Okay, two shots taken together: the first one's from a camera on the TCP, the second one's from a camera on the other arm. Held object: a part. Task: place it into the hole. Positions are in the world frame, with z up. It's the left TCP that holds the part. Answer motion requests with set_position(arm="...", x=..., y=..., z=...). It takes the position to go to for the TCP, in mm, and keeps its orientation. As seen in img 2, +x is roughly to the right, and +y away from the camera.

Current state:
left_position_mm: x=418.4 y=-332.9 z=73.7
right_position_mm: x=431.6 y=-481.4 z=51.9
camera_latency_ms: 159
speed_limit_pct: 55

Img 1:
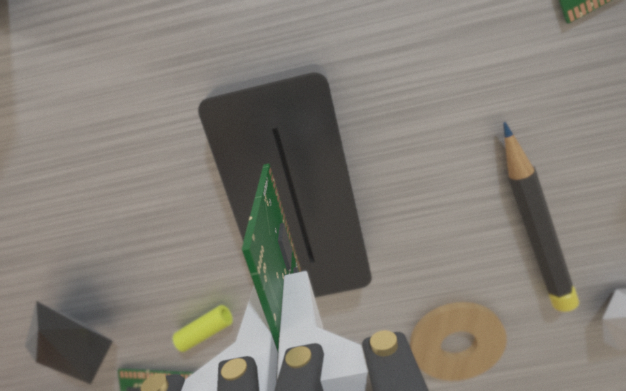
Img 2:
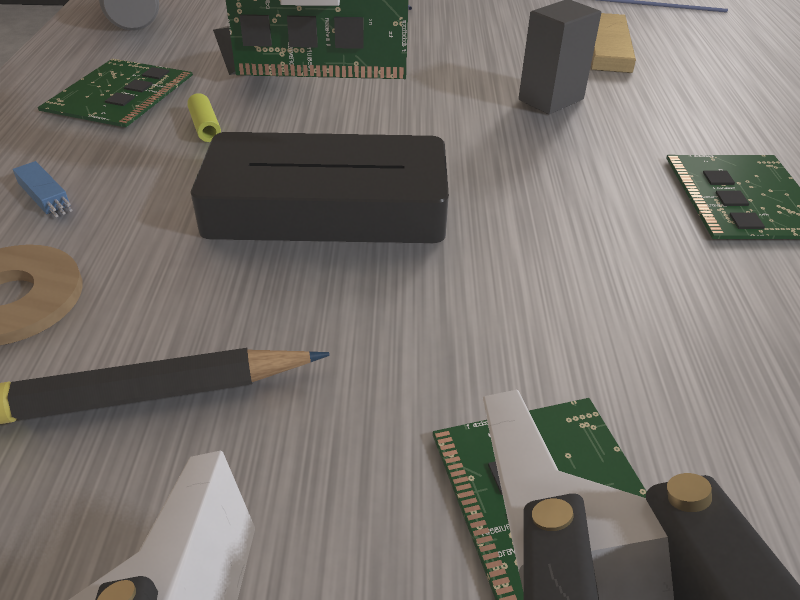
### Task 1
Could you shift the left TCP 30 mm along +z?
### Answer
set_position(arm="left", x=418.4, y=-332.9, z=103.7)
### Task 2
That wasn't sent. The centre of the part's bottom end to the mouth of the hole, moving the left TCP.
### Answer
set_position(arm="left", x=418.5, y=-333.0, z=41.3)
